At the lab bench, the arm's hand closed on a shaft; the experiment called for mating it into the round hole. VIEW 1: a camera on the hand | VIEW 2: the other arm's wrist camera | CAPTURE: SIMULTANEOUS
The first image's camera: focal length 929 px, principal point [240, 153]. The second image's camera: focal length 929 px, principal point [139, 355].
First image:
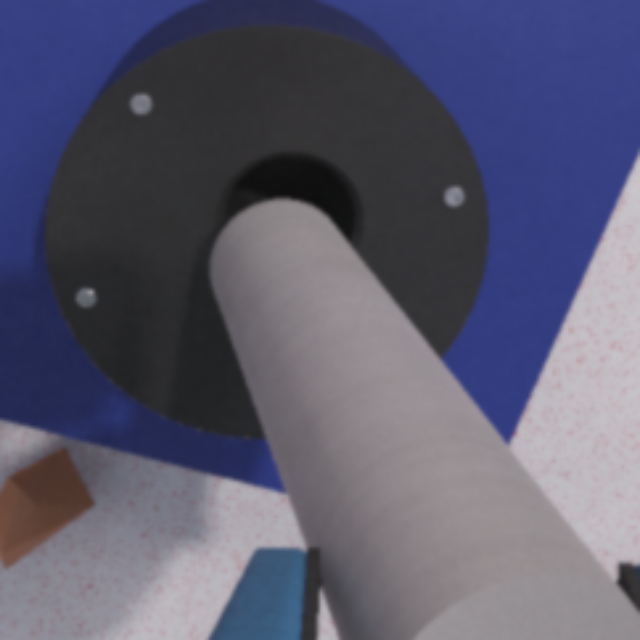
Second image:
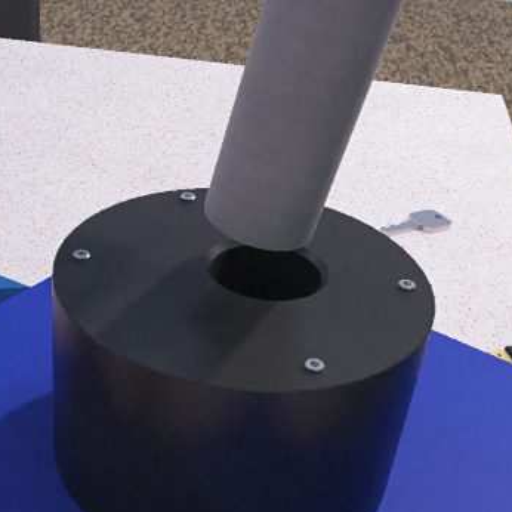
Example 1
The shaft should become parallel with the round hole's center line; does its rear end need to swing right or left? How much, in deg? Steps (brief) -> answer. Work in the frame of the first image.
Tip at [277, 265]
50 mm back along its center line: [339, 376]
If it were straight, that would be at [290, 382]
The difference has a component of 49.7 px right
At about 5.88 px/mm, that's 49.7 / 5.88 = 8.5 mm
Its rear end leans asin(8.5 / 50) = 10° that way, so its tip points left
=> left, 10°
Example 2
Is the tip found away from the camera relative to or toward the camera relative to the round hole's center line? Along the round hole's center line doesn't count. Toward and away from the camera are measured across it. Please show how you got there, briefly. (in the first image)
The first image: tip at [277, 265], round hole at [289, 222]
The second image: tip at [258, 218], round hole at [266, 267]
Let g be the gap along the axis, d the offset away from the first image's camera, and s the offset to the right in the first image
s ≈ -4.0 mm
In the first image it looks 8.8 mm out along the axis: 0.36 g + 0.93 d + 0.02 s = 8.8
In the second image it looks 12.6 mm out along the axis: 0.86 g - 0.5 d - 0.03 s = 12.6
Solving: g = 16.4 mm, d = 3.2 mm
=> away
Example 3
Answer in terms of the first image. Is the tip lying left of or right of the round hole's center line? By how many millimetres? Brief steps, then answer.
Tip at [277, 265], round hole at [289, 222]
Gap along the axis ≈ 16.4 mm
Pushed straight in, it lands at [275, 237]
Its miss has a component of 16.7 px left
Scale that way ≈ 4.2 px/mm
Offset = 16.7 / 4.2 = 4.0 mm
=> left, 4.0 mm
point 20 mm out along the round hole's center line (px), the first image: [295, 255]
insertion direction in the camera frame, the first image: [0.00, -0.29, 0.96]
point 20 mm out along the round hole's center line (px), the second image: [276, 203]
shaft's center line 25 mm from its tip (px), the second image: [286, 135]
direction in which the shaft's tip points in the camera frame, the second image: [-0.21, 0.76, 0.62]
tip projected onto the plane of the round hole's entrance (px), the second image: [251, 270]
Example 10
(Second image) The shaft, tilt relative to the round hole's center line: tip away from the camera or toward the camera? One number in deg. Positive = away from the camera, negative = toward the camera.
1
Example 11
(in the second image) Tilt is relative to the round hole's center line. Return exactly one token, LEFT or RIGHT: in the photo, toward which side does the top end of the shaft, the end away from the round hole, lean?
RIGHT
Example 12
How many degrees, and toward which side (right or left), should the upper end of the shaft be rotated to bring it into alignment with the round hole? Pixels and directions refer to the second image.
10° to the left
